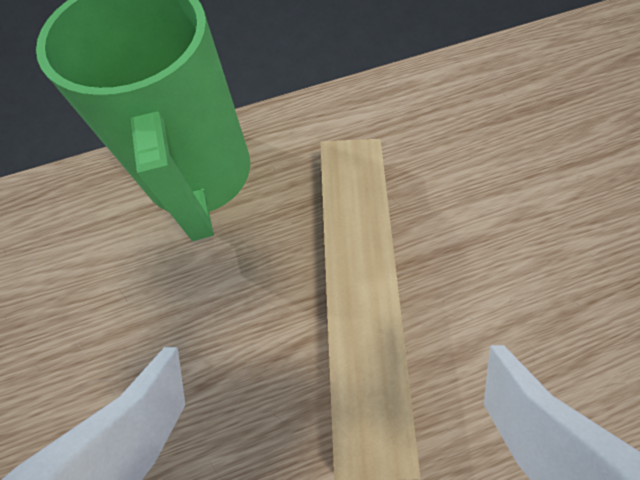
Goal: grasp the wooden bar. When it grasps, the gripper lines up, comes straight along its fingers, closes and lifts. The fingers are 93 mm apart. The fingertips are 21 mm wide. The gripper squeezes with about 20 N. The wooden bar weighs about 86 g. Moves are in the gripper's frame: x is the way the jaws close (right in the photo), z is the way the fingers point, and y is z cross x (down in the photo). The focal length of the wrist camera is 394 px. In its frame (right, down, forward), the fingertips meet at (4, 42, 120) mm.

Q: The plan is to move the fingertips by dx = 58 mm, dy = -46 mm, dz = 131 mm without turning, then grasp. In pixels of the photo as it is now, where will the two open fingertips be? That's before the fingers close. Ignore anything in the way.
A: (349, 175) and (508, 172)

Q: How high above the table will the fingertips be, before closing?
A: 15 mm

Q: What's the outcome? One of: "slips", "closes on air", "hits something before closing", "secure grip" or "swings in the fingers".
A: hits something before closing

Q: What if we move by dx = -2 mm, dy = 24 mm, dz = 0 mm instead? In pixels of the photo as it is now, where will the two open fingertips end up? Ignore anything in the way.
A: (185, 441) and (474, 441)

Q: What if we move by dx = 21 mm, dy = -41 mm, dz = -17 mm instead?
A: (223, 271) and (622, 266)

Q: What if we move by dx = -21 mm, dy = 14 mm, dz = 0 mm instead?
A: (122, 416) and (415, 416)
